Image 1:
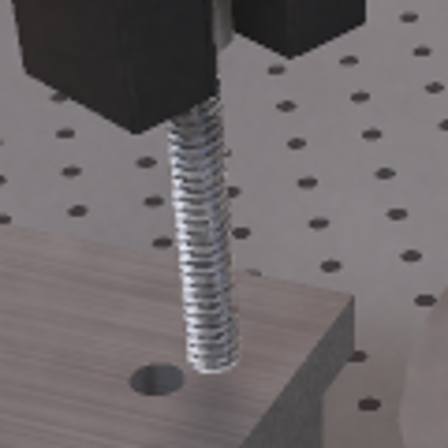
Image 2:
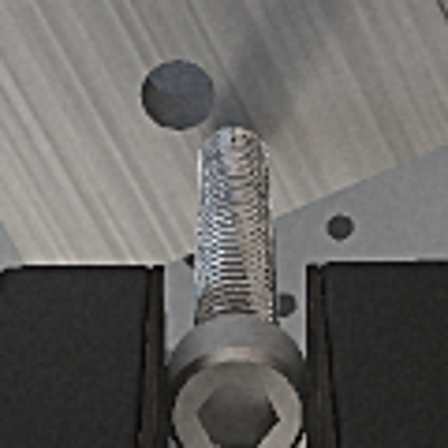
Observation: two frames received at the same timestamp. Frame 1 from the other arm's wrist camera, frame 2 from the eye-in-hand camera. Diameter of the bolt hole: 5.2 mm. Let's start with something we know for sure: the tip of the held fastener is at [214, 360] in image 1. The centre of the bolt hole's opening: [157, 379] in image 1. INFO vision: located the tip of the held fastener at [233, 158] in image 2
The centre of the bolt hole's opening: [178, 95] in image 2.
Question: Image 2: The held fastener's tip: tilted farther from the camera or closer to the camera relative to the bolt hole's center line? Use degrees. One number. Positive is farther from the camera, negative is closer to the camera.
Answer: 2

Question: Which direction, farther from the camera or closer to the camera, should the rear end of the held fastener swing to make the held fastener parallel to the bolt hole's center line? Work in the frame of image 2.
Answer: Farther

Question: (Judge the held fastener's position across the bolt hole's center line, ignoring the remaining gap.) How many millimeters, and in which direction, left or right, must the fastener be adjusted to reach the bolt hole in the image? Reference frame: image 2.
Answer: 3.9 mm, left

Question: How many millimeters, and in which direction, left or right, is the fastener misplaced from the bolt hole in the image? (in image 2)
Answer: 3.9 mm, right

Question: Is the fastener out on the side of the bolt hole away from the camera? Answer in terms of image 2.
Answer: Yes

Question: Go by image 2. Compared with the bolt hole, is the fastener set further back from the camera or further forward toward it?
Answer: Further back

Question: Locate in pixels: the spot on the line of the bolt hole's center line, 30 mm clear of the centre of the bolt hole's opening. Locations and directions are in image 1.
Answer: [136, 93]

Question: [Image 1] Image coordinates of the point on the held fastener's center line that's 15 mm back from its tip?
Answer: [202, 218]

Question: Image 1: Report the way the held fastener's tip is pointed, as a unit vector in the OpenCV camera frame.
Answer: [0.15, 0.77, 0.62]

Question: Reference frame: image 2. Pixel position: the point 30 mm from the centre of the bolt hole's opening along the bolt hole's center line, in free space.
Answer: [168, 298]

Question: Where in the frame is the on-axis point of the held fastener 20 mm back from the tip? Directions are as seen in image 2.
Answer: [235, 281]

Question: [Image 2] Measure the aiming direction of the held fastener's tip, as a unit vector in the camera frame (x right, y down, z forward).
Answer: [-0.05, -0.43, 0.90]

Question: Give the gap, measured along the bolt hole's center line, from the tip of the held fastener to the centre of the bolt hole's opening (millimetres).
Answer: 2.2

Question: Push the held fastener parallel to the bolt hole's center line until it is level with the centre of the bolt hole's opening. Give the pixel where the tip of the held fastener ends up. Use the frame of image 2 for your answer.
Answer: [233, 146]

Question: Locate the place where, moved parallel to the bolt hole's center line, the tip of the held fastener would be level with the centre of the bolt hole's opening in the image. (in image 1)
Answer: [215, 380]
